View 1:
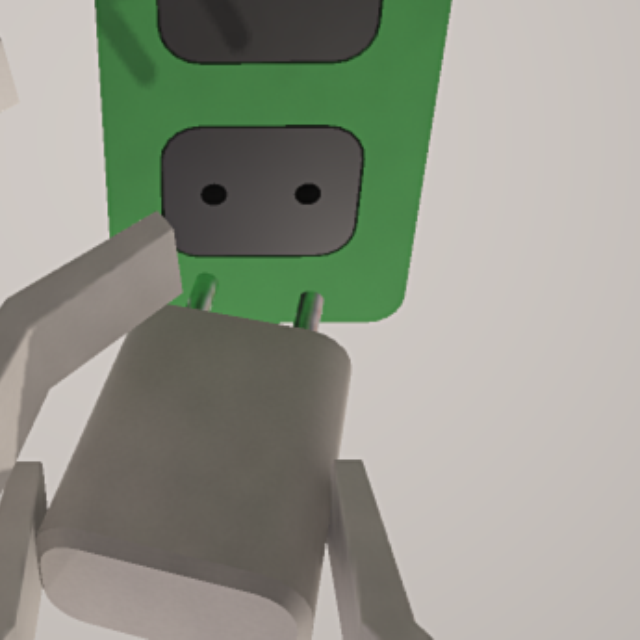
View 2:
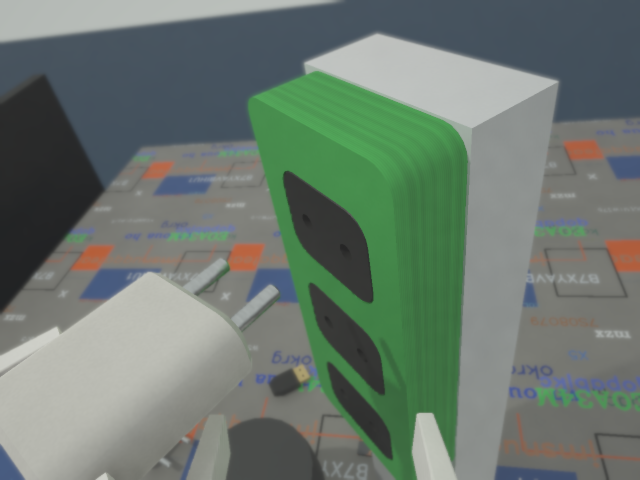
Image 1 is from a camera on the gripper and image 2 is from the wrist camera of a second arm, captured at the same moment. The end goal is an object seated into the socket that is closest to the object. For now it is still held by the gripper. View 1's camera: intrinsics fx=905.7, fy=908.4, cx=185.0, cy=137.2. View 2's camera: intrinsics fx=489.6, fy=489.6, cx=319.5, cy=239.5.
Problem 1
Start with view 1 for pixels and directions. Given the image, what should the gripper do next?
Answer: Swing the object's rear end 15 degrees right, pivoting on its tip. Move the object 2.4 mm right and 2.6 mm towards the camera. Then slide it straight in.
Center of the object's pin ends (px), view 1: (259, 289)
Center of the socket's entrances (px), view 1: (260, 194)
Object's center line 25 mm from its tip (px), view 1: (228, 393)
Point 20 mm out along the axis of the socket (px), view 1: (269, 257)
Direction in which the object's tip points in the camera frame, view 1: [0.26, -0.52, 0.81]
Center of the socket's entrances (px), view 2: (325, 236)
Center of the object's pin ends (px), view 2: (249, 276)
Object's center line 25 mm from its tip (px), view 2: (172, 340)
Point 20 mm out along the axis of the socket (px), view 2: (265, 270)
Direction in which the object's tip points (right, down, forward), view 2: [0.64, -0.55, 0.54]
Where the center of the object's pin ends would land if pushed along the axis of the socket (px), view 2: (328, 232)
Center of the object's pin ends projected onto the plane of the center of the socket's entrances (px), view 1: (250, 206)
